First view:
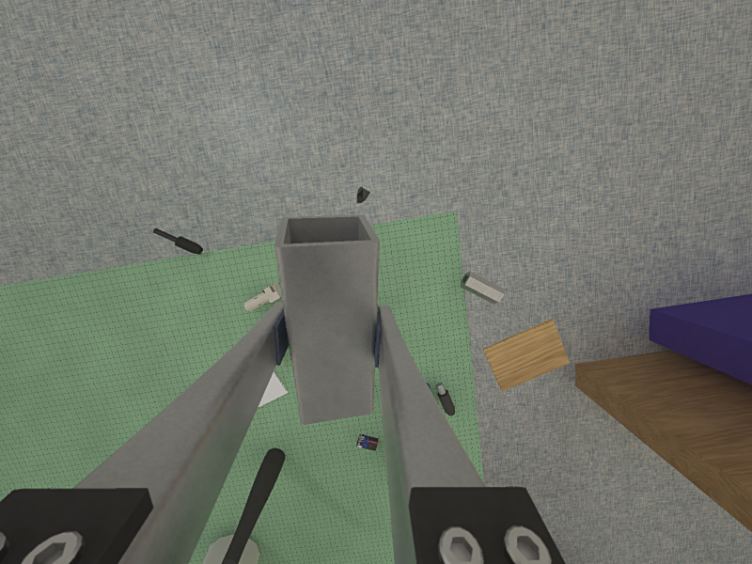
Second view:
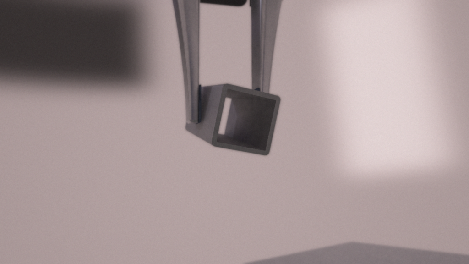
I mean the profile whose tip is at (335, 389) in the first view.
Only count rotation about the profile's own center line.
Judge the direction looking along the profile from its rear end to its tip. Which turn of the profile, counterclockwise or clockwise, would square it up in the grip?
clockwise
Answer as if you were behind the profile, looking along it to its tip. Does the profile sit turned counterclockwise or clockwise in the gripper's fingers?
counterclockwise
